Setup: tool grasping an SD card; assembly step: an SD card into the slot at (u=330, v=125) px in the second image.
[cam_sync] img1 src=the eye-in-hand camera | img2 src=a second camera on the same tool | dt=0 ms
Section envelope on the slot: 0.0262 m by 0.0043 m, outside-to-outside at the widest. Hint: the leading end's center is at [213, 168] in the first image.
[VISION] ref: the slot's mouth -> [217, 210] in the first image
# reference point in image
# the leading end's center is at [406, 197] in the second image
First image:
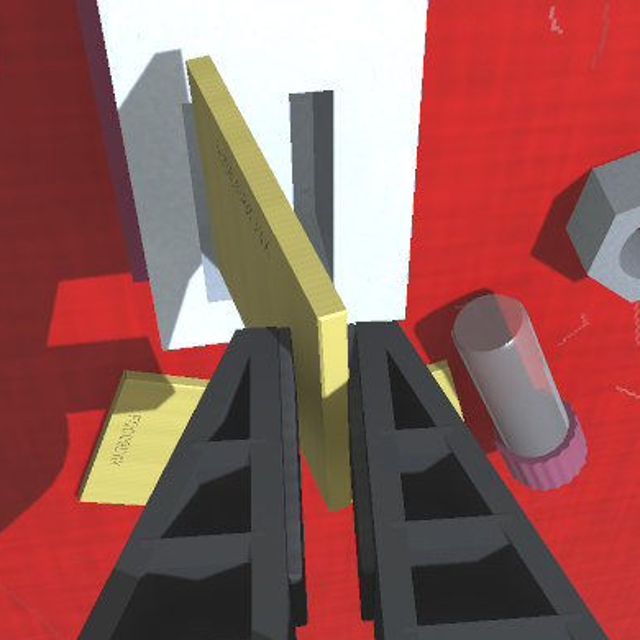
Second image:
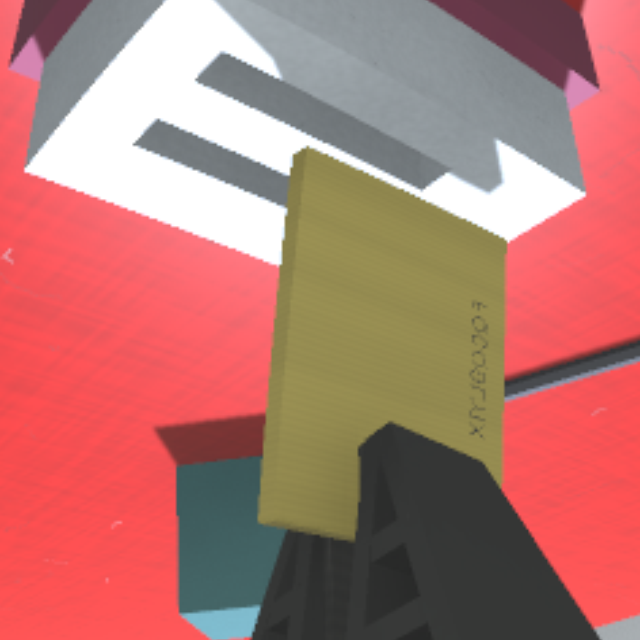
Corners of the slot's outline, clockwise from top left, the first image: [181, 103], [228, 99], [246, 298], [207, 302]
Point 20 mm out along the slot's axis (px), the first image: [242, 356]
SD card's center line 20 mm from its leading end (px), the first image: [285, 316]
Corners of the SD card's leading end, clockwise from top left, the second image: [292, 153], [307, 143], [506, 238], [491, 244]
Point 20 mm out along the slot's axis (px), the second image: [339, 317]
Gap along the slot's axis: 4.2 mm
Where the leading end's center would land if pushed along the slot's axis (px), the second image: [403, 162]
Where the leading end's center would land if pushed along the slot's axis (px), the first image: [208, 140]
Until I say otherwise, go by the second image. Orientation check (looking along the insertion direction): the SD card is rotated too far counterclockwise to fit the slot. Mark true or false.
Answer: True
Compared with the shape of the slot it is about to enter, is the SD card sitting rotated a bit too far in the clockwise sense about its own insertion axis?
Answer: No
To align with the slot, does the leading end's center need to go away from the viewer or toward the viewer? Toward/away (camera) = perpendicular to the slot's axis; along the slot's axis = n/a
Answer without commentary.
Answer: Toward
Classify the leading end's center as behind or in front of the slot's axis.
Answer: Behind
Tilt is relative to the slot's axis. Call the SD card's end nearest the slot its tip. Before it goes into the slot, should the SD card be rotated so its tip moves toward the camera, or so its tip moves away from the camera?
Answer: It should be rotated so its tip moves away from the camera.
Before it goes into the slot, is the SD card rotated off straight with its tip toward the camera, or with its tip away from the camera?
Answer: It's rotated with its tip toward the camera.
